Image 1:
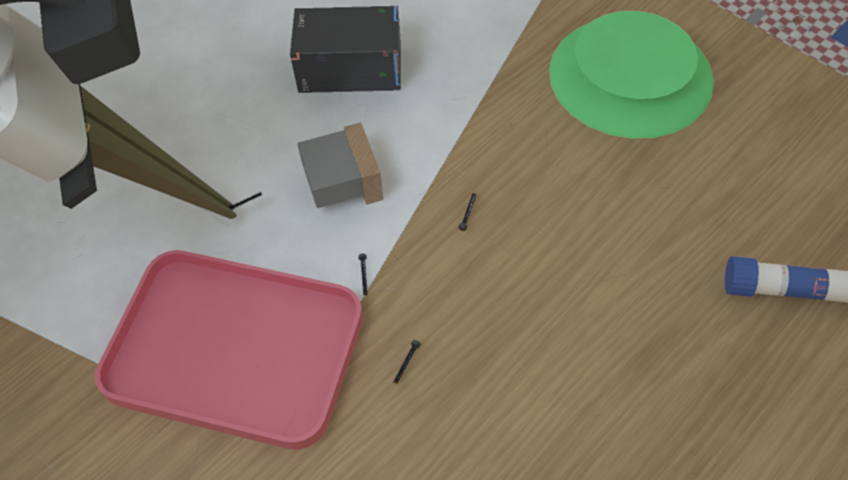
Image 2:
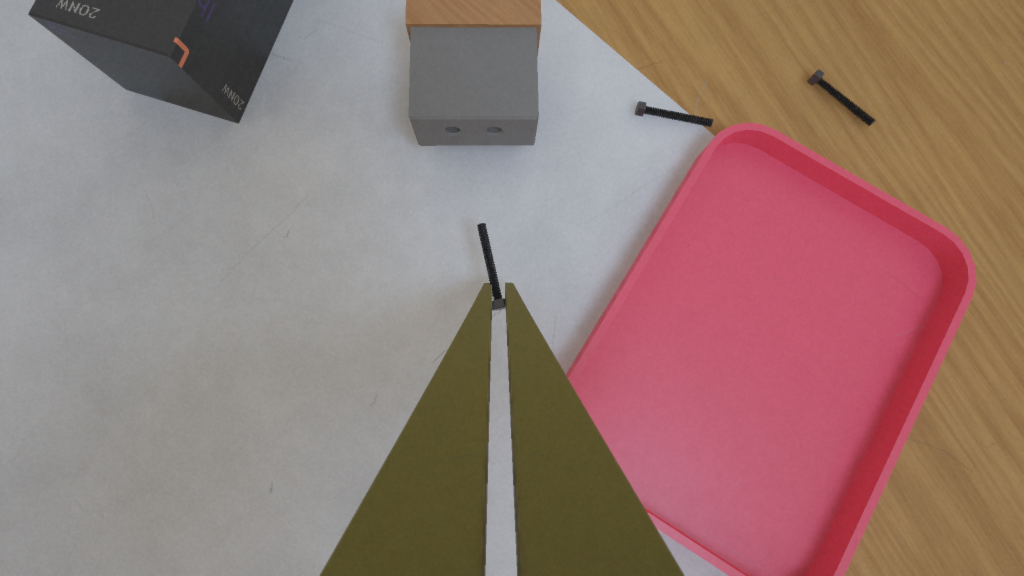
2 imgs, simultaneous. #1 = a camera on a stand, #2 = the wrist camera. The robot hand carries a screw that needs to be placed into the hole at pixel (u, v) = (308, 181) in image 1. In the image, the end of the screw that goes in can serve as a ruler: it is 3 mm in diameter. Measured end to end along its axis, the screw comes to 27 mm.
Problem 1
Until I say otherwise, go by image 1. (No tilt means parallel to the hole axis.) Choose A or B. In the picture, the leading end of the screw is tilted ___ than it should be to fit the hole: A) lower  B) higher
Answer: B

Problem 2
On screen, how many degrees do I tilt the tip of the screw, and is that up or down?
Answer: 10°, down

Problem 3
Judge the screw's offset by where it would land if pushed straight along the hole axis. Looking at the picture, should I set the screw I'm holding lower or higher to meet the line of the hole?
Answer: lower

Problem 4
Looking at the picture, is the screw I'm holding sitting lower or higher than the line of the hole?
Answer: higher

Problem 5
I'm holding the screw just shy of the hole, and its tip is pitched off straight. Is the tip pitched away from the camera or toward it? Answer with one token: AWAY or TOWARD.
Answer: AWAY

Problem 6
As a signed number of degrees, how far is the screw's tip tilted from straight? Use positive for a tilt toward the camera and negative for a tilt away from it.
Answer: -7°

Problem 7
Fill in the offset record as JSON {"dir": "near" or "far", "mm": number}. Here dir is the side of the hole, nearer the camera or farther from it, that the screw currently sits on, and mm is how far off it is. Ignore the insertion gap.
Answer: {"dir": "far", "mm": 5.7}

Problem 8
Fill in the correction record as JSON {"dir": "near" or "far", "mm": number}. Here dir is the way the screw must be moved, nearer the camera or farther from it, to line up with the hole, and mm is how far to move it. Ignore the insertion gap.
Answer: {"dir": "near", "mm": 5.7}
